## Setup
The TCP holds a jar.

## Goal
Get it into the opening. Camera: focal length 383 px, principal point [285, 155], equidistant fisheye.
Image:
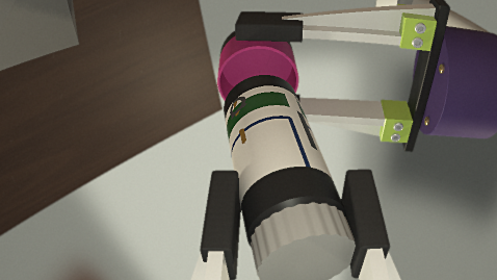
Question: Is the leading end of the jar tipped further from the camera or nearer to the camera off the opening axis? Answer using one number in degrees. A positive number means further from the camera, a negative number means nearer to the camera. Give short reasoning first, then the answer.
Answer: Leading end at [260, 104]
50 mm back along its center line: [282, 181]
If it were straight, that would be at [265, 181]
The difference has a component of 2.2 px further from the camera
At about 1.83 px/mm, that's 2.2 / 1.83 = 1.2 mm
Its tail end leans asin(1.2 / 50) = 1° that way, so its leading end points nearer to the camera
=> -1
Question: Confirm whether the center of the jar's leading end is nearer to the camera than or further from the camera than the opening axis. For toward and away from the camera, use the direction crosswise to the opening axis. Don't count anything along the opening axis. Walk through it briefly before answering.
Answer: Leading end at [260, 104], opening at [258, 82]
Gap along the axis ≈ 22.4 mm
Pushed straight in, it lands at [258, 79]
Its miss has a component of 3.3 px nearer to the camera
Scale that way ≈ 1.63 px/mm
Offset = 3.3 / 1.63 = 2.0 mm
=> nearer
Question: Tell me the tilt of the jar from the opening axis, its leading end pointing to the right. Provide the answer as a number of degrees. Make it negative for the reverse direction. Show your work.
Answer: Leading end at [260, 104]
50 mm back along its center line: [282, 181]
If it were straight, that would be at [265, 181]
The difference has a component of 17.7 px to the right
At about 2.65 px/mm, that's 17.7 / 2.65 = 6.7 mm
Its tail end leans asin(6.7 / 50) = 8° that way, so its leading end points to the left
=> -8
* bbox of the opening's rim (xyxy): [219, 48, 296, 113]
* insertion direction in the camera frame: [-0.09, -0.67, 0.73]
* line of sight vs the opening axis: 32°
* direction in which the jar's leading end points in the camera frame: [-0.22, -0.68, 0.70]
